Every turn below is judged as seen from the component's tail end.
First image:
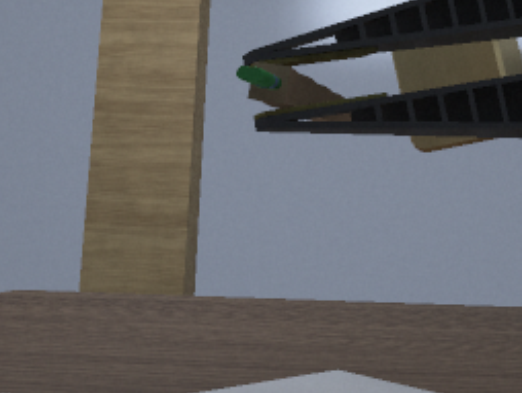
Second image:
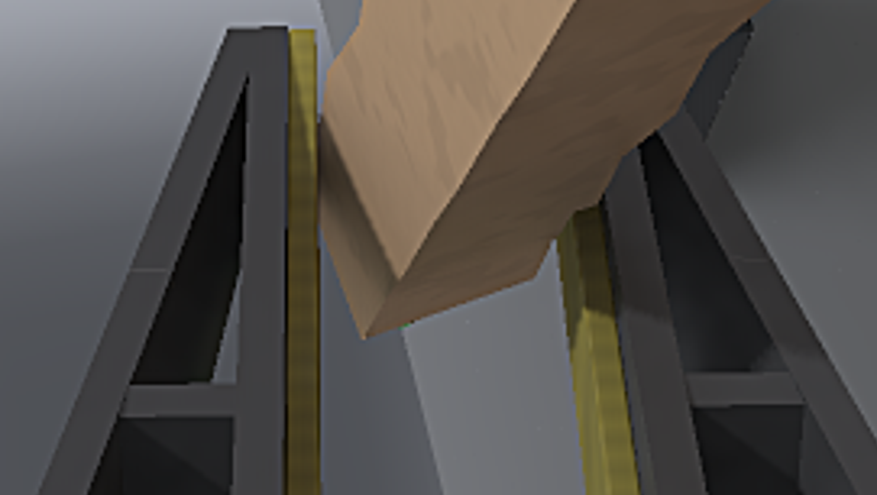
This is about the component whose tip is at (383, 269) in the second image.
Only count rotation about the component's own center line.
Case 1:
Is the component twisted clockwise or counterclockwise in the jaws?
counterclockwise
